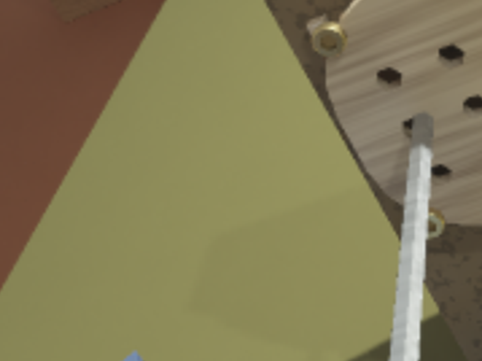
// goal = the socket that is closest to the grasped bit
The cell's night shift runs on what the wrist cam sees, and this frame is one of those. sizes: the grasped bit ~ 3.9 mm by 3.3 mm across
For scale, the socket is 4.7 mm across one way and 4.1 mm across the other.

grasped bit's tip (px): (423, 120)
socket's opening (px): (414, 128)
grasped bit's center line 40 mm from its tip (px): (407, 312)
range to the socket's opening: 16.0 cm
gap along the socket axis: 1.3 mm
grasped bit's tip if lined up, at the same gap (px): (414, 132)
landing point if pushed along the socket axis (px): (423, 115)
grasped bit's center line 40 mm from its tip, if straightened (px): (410, 301)

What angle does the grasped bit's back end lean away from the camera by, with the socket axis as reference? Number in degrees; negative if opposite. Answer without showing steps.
3

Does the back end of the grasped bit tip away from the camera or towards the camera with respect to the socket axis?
away

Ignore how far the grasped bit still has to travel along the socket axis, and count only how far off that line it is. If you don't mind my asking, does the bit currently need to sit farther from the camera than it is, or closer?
farther

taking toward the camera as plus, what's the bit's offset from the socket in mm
+2.6 mm

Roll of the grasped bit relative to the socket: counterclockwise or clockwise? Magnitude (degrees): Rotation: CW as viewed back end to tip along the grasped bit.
Unclear from this view: somewhere between 6° clockwise and 27° counterclockwise. A closer look or another angle would help.
